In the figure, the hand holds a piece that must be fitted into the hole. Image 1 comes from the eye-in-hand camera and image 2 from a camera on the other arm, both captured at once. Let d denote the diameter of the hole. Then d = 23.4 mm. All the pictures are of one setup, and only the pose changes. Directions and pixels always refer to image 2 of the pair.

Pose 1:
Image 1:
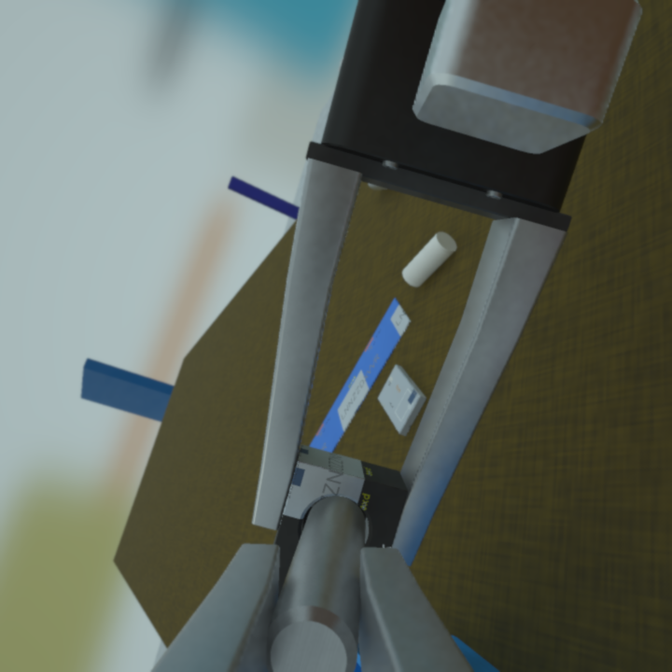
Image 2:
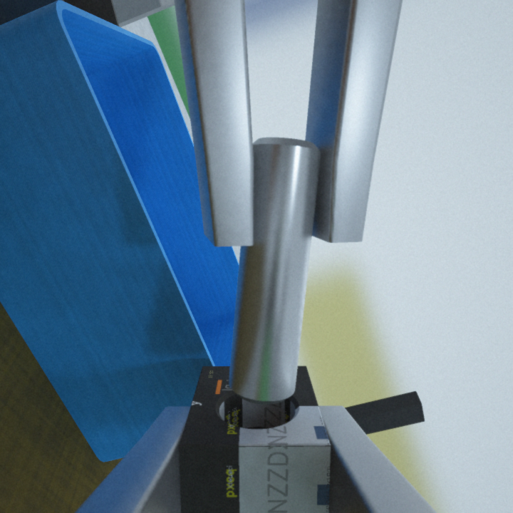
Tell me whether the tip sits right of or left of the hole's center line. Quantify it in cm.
0.1 cm right

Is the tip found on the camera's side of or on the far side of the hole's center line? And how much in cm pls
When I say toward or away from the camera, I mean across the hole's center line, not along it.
0.5 cm to the camera's side

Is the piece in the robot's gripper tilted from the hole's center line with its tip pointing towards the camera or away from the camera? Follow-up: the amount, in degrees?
1.0° towards

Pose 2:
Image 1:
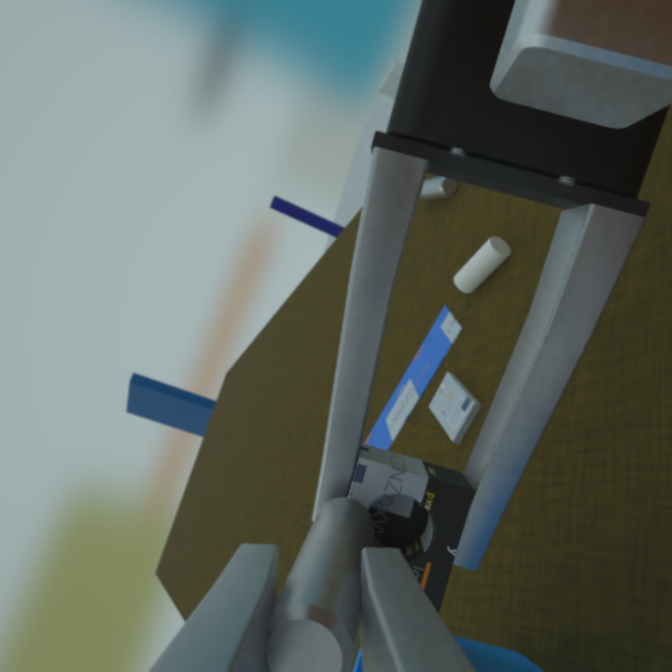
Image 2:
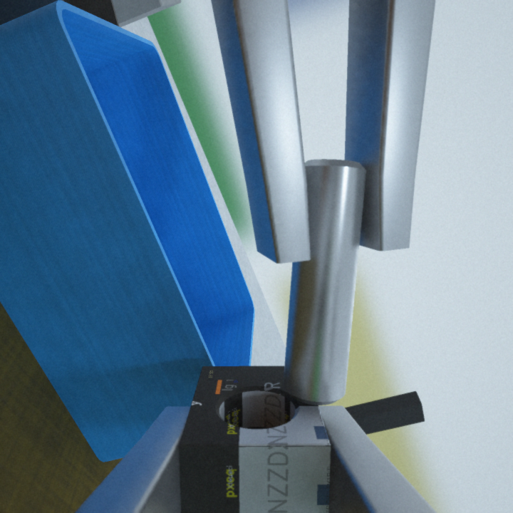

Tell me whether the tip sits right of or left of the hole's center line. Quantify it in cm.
1.7 cm right

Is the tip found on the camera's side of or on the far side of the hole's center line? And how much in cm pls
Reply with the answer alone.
0.4 cm to the far side

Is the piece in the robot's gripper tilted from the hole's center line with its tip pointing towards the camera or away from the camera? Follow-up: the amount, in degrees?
2.3° towards

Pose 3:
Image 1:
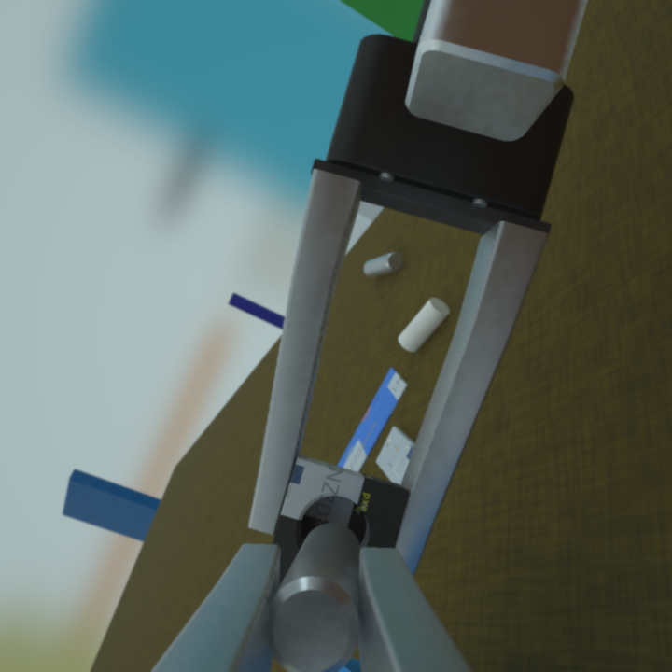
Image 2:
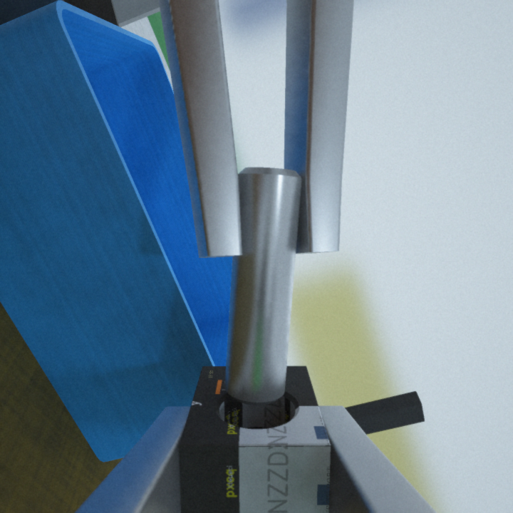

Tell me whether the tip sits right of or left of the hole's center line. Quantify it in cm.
0.1 cm left

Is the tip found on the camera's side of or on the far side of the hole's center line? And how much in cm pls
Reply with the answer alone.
0.6 cm to the far side

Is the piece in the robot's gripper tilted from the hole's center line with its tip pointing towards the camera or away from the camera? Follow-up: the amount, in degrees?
1.3° towards
